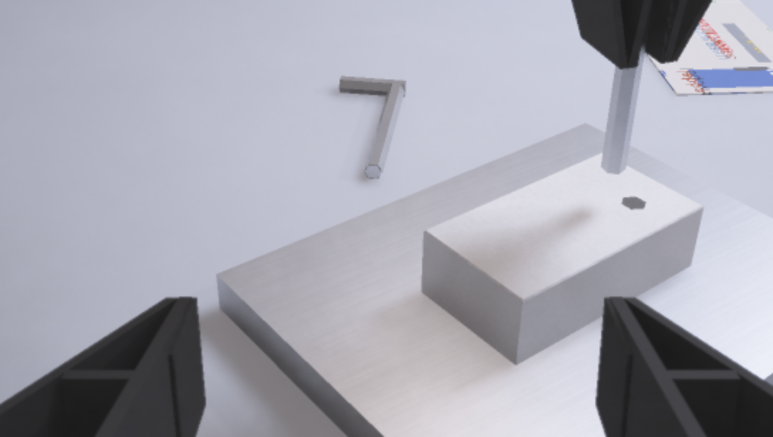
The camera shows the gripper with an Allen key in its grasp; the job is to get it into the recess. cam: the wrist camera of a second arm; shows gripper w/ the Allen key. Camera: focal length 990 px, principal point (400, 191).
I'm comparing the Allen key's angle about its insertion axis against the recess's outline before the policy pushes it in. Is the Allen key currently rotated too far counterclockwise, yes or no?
No.
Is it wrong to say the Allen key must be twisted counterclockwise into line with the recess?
No
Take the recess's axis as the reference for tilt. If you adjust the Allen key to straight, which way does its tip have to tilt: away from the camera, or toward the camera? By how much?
Toward the camera, 3 degrees
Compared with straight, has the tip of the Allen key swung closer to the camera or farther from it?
farther
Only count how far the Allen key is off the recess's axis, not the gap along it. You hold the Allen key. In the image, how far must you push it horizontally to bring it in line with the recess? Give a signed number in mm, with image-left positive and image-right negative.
-5.6 mm
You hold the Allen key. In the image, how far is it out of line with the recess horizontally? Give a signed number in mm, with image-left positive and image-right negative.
+5.6 mm
